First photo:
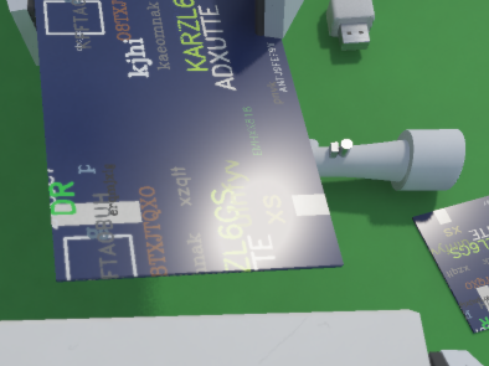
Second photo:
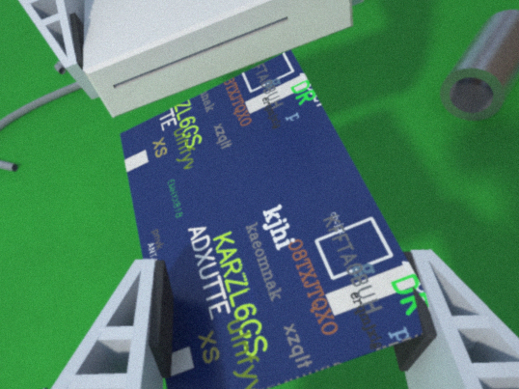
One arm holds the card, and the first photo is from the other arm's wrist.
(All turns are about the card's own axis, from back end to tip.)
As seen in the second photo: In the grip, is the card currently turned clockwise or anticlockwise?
anticlockwise
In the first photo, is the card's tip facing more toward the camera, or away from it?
toward
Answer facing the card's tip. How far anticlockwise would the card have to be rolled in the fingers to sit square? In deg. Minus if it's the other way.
18
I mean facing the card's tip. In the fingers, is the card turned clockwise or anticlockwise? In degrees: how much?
18° clockwise
